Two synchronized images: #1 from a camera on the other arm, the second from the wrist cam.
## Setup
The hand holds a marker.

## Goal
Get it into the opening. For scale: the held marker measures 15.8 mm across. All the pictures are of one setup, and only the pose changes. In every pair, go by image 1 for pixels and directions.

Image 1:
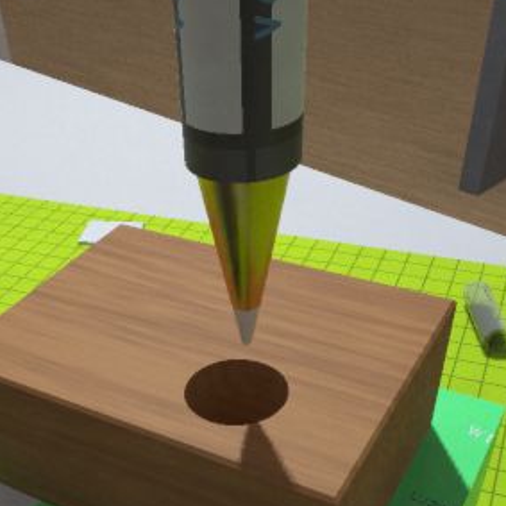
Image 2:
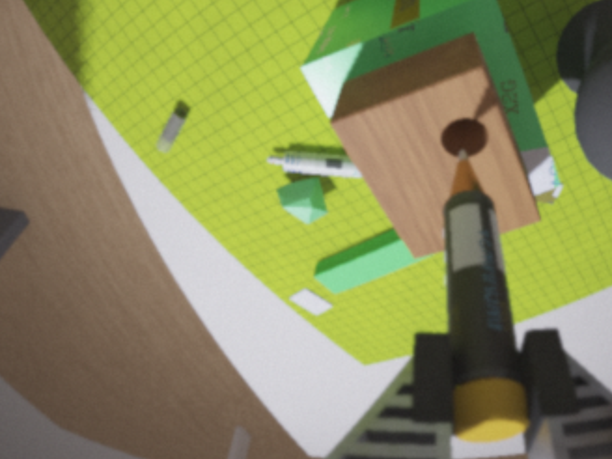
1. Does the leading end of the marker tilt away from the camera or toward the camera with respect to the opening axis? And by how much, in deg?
0 degrees
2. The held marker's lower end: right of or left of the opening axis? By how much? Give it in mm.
2.0 mm right
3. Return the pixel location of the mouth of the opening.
(236, 390)
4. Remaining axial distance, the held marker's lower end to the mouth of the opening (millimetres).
10.0 mm

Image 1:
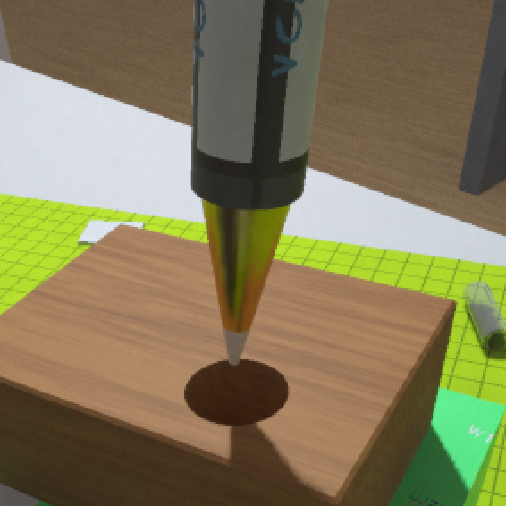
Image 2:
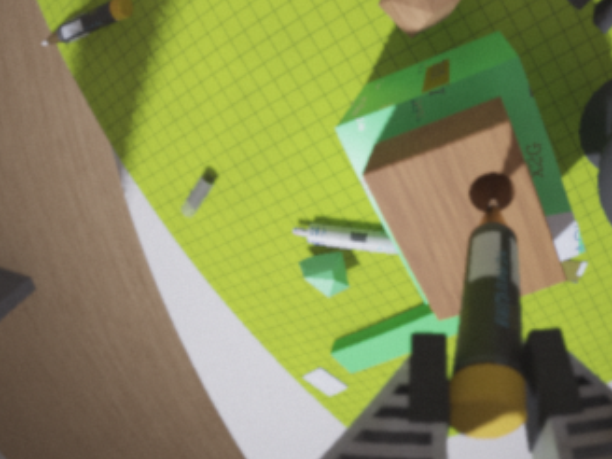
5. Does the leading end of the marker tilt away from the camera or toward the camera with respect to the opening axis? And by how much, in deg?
1 degree toward
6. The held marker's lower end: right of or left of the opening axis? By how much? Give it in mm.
0.2 mm left
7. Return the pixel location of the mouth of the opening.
(236, 390)
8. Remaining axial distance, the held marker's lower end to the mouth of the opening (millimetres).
5.8 mm

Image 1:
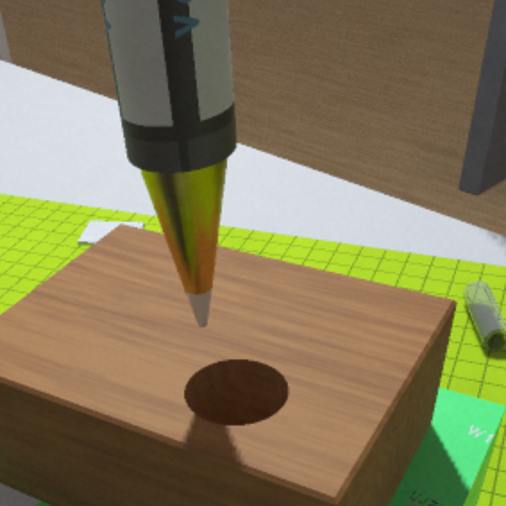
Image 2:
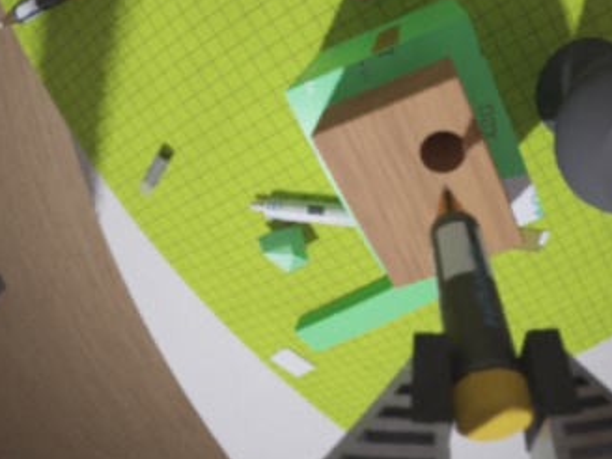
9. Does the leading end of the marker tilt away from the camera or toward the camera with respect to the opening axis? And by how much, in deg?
0 degrees
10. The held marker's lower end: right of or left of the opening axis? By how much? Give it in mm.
5.2 mm left
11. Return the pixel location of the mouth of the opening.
(236, 390)
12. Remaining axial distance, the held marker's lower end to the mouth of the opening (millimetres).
9.2 mm

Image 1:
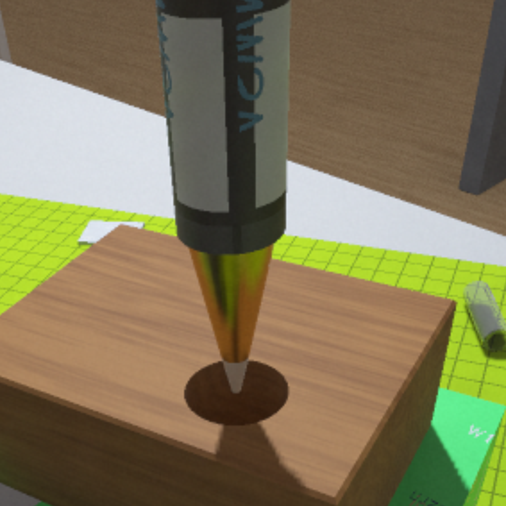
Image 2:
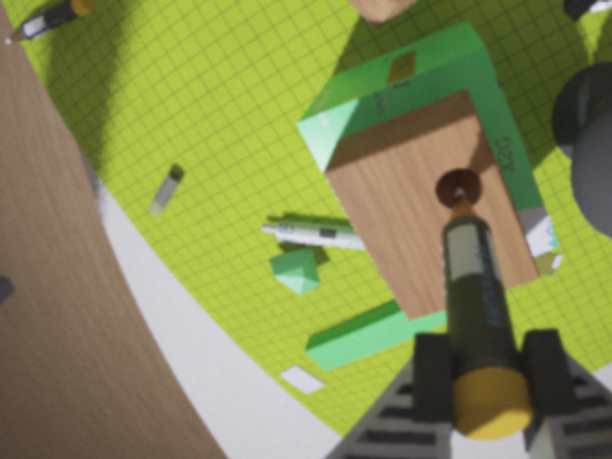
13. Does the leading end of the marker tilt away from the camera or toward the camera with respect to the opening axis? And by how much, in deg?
0 degrees
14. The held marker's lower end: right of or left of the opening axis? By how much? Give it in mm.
0.0 mm
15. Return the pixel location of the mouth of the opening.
(236, 390)
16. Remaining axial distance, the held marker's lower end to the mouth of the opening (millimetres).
0.2 mm
